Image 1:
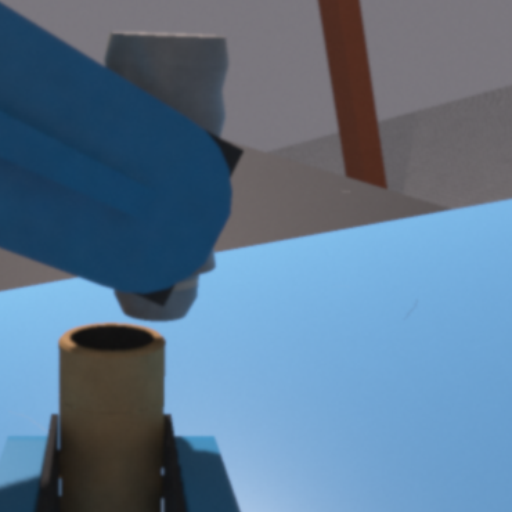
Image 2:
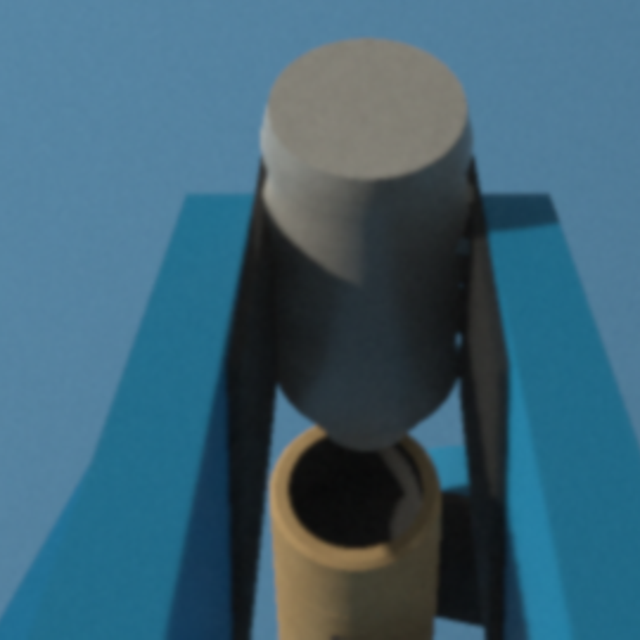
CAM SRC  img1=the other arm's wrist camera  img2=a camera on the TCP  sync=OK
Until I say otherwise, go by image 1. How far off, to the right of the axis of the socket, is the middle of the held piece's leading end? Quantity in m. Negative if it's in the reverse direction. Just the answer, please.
0.005
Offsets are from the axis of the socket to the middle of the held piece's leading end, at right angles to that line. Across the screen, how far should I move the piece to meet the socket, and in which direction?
5 mm to the left
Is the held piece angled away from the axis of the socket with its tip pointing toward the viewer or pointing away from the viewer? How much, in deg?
0°
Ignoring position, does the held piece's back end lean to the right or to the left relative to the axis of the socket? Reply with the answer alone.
right
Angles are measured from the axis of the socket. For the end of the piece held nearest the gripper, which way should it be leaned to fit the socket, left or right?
left
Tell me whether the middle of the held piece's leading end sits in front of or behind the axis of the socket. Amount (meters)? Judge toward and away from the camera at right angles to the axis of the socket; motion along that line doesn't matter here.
0.000 m
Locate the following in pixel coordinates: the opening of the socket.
[112, 337]
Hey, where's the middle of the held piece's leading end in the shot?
[154, 312]
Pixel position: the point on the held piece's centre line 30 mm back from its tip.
[167, 36]
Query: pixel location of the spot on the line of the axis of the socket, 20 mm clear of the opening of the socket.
[113, 160]
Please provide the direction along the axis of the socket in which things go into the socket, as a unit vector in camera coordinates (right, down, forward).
[-0.01, 0.96, 0.30]
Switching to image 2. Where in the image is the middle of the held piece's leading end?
[366, 406]
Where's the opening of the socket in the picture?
[355, 487]
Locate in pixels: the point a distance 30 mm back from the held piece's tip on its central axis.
[367, 107]
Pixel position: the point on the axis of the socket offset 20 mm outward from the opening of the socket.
[353, 312]
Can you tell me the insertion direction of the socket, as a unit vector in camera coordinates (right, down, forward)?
[0.00, 0.76, 0.65]
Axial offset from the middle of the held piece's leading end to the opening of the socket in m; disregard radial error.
0.003 m
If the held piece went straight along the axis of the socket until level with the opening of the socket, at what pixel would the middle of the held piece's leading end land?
[366, 429]
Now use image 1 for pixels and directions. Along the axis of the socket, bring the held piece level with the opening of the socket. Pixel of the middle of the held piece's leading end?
[154, 336]
